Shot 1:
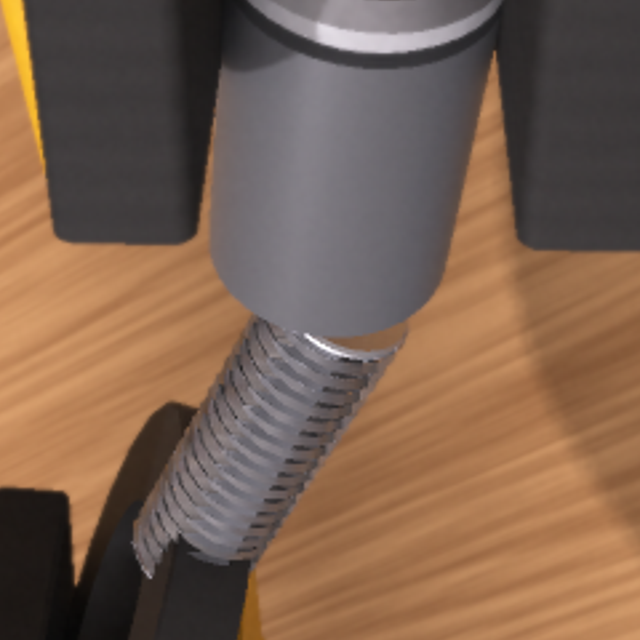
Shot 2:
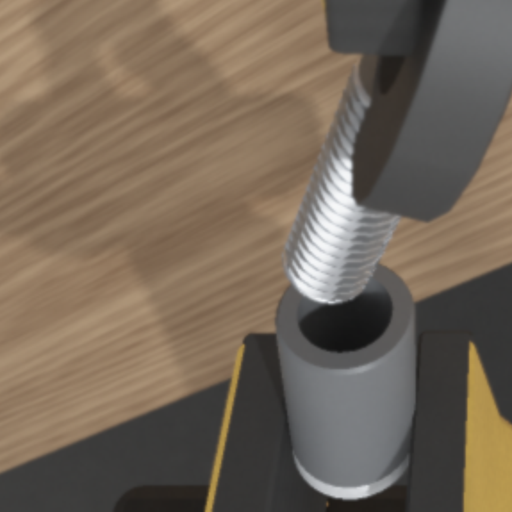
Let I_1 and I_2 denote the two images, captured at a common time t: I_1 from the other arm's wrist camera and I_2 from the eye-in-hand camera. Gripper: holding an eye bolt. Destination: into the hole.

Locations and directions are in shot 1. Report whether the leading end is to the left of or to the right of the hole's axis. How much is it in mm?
1.6 mm right
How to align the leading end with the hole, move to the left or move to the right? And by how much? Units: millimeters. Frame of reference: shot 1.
1.6 mm left
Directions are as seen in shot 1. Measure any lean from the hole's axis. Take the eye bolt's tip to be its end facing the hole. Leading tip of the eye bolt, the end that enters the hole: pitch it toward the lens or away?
Toward the lens
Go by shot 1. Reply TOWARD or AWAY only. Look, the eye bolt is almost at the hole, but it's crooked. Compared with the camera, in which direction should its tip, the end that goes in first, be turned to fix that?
TOWARD
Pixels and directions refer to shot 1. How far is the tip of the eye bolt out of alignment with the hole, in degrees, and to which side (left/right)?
17 degrees, right
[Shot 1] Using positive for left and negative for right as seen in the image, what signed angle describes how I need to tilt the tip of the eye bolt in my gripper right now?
17°
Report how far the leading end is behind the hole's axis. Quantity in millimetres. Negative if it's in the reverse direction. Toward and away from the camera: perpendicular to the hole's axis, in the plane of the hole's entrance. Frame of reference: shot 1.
1.3
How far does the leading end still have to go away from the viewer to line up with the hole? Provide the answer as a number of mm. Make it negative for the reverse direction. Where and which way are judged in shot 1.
-1.3
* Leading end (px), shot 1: (345,297)
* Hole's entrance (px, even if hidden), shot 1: (327,245)
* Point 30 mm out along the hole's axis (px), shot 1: (292,499)
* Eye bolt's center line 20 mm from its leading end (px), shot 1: (238,471)
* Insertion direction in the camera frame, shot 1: [0.09, -0.70, -0.71]
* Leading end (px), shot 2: (327,263)
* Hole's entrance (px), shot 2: (345,311)
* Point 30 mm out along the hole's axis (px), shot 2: (329,107)
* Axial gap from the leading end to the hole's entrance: 6.5 mm
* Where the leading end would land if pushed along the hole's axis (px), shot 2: (330,301)
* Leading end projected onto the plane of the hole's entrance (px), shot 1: (355,234)
